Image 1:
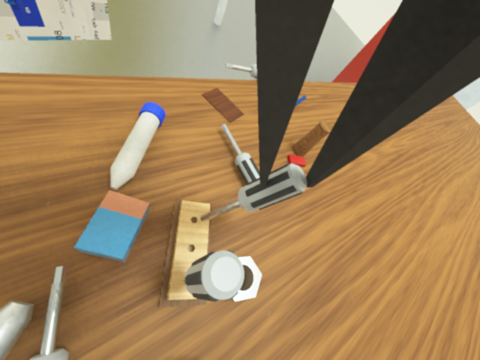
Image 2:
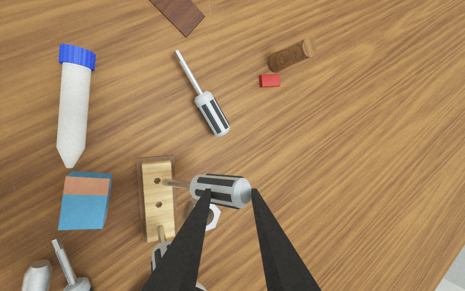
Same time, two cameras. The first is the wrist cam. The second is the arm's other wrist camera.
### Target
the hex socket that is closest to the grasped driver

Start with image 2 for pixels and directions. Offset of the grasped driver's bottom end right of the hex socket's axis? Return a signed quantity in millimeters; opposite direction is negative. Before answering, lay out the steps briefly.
Tip at [164, 181], hex socket at [157, 180]
Gap along the axis ≈ 6.0 mm
Pushed straight in, it lands at [163, 180]
Its miss has a component of 6.3 px right
Scale that way ≈ 1.11 px/mm
Offset = 6.3 / 1.11 = 5.7 mm
So: 5.7
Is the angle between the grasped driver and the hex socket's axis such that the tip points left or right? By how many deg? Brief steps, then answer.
Tip at [164, 181]
50 mm back along its center line: [200, 186]
If it were straight, that would be at [171, 200]
The difference has a component of 32.0 px right
At about 1.37 px/mm, that's 32.0 / 1.37 = 23.4 mm
Its tail end leans asin(23.4 / 50) = 28° that way, so its tip points left
So: left, 28°
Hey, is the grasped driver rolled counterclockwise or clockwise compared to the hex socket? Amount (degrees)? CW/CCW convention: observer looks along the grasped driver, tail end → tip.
Can't tell exactly from this view: probably between 25° clockwise and 8° counterclockwise. A closer look or another angle would help.
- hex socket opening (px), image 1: [194, 219]
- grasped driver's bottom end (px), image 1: [202, 218]
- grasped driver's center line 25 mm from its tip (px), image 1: [223, 209]
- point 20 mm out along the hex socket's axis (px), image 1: [199, 212]
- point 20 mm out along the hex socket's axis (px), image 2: [159, 186]
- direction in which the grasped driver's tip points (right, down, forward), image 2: [-0.78, 0.04, 0.63]
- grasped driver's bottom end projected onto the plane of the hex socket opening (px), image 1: [200, 220]
